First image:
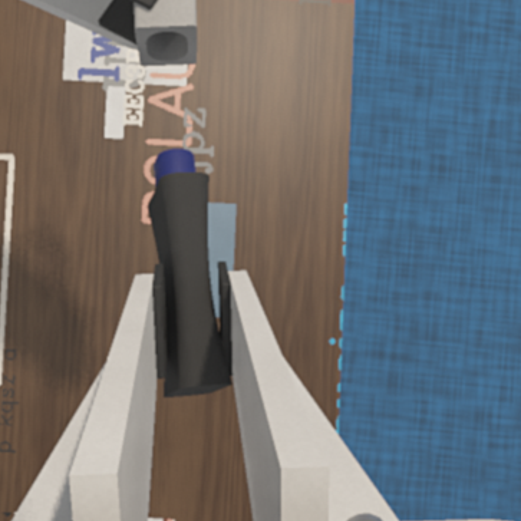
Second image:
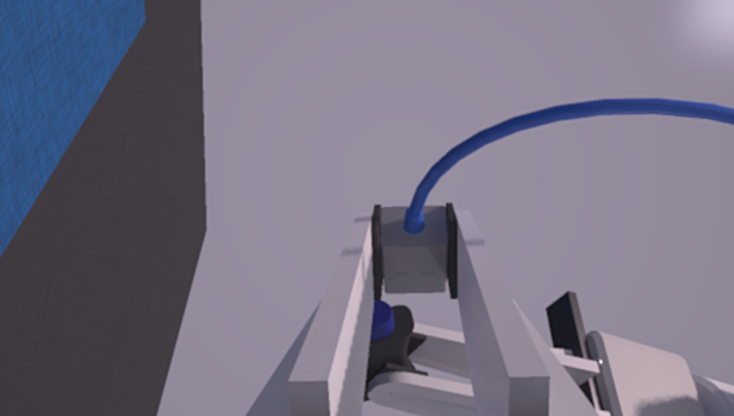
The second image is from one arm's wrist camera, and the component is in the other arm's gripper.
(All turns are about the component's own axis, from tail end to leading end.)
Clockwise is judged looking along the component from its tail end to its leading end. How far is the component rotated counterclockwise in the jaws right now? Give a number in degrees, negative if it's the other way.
-13
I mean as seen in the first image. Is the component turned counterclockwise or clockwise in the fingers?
Clockwise
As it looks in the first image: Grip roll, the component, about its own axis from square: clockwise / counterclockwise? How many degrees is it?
Clockwise, 13°
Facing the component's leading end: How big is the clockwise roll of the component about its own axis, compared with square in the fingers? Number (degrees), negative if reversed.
-13
